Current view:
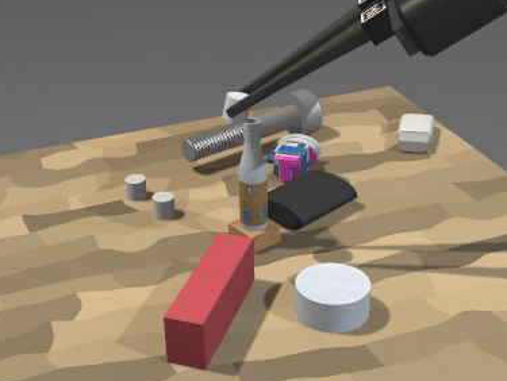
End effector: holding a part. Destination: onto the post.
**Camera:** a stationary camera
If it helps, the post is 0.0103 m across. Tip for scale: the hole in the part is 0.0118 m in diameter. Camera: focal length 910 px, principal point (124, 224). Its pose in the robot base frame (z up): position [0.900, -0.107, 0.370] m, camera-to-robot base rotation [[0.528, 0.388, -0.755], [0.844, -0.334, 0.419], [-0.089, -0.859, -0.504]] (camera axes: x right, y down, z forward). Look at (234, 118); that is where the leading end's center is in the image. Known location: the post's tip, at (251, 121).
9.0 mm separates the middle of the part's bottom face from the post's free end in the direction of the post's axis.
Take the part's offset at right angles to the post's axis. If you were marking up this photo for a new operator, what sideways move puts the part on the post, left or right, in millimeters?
Right, 10.8 mm

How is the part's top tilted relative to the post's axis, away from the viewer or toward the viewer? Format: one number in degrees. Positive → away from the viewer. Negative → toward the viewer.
5

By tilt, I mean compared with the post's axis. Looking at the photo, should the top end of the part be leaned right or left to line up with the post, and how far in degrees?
Left, 12°

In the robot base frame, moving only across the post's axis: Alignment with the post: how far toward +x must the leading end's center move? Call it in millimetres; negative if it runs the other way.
-5.4

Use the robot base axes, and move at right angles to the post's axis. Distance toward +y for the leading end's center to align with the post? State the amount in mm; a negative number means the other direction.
17.9

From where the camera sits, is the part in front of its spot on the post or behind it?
in front

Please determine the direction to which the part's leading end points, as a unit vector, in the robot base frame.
[-0.06, -0.22, -0.97]

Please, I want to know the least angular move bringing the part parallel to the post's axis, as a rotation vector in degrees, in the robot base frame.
[12, -4, 0]
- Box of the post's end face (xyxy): [243, 118, 259, 124]
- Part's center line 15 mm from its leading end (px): (239, 96)
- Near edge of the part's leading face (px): (235, 123)
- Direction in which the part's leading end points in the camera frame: [-0.13, 0.88, 0.45]
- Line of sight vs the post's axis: 66°
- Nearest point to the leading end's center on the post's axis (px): (251, 108)
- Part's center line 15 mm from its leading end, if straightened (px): (234, 96)
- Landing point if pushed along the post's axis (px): (235, 131)
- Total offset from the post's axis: 18.7 mm
